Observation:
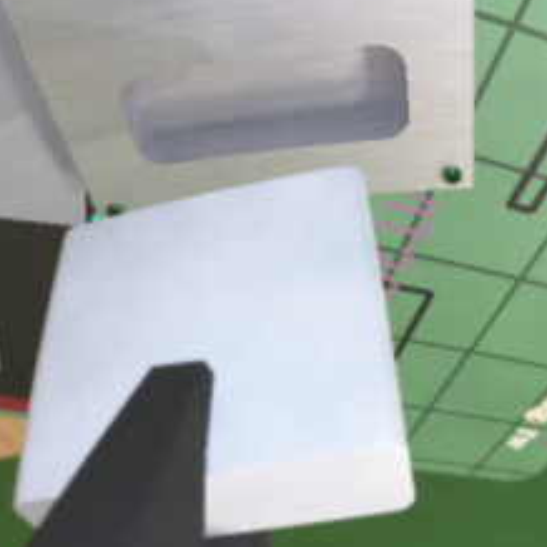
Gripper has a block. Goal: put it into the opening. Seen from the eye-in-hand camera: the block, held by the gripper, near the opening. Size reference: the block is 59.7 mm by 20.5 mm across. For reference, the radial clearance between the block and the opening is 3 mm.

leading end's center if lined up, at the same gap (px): [250, 218]
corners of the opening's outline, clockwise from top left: [111, 83], [404, 42], [410, 137], [144, 168]
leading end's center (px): [217, 231]
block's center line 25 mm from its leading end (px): [214, 327]
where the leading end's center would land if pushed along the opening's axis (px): [235, 118]

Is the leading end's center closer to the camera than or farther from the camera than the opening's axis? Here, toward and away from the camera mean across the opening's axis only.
farther

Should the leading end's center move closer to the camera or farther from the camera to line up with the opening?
closer
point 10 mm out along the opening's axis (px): [260, 130]

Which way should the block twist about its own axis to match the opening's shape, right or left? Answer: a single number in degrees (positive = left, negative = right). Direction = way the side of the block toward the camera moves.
-2.8
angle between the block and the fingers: 4.6°

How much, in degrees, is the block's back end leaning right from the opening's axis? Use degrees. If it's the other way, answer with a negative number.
3.9
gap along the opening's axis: 39.1 mm

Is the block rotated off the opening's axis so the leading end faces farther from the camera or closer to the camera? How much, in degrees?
2.4° farther

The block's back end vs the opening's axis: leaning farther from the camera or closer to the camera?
closer

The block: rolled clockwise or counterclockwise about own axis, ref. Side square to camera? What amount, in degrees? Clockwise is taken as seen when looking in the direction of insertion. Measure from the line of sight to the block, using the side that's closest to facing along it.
18.5° counterclockwise
